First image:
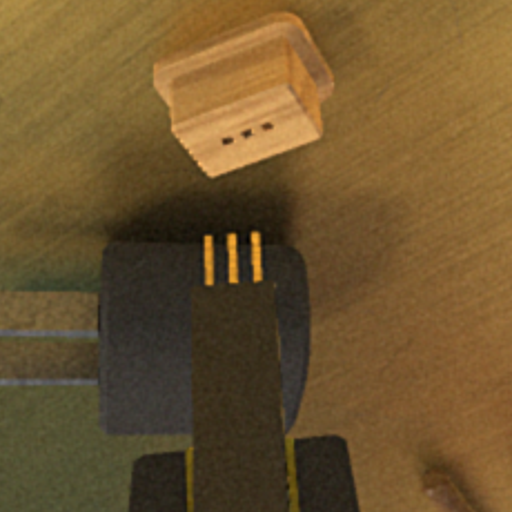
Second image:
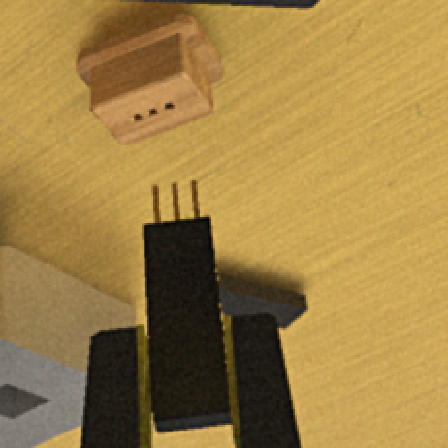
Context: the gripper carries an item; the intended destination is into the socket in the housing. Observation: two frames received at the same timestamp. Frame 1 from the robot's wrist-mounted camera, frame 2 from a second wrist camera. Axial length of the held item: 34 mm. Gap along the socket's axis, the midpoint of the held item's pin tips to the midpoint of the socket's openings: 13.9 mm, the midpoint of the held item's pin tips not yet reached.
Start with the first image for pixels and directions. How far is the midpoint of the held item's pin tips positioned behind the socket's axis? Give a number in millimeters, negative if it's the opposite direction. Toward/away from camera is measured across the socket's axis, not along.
1.1
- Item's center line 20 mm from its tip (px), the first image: [238, 402]
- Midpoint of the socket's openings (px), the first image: [247, 134]
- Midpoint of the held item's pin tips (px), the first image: [232, 236]

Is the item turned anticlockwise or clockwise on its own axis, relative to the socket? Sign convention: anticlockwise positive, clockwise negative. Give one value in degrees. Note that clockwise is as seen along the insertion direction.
-21

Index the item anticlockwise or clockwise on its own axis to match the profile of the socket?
Anticlockwise
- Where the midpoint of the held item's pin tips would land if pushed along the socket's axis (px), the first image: [227, 141]
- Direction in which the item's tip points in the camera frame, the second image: [-0.11, -0.75, 0.65]
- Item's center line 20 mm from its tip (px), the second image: [184, 313]
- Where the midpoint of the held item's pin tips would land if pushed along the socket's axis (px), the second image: [169, 106]
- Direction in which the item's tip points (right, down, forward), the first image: [-0.07, -0.83, 0.55]
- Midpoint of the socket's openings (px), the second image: [152, 112]

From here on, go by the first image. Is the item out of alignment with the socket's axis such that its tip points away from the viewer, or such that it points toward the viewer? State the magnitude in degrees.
Toward, 3 degrees

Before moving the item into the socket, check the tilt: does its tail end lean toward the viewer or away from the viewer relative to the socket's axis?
Away
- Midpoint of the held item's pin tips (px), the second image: [174, 184]
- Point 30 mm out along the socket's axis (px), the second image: [161, 296]
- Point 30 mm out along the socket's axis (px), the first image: [263, 356]

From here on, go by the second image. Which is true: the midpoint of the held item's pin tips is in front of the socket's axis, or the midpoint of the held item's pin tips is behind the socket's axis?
In front
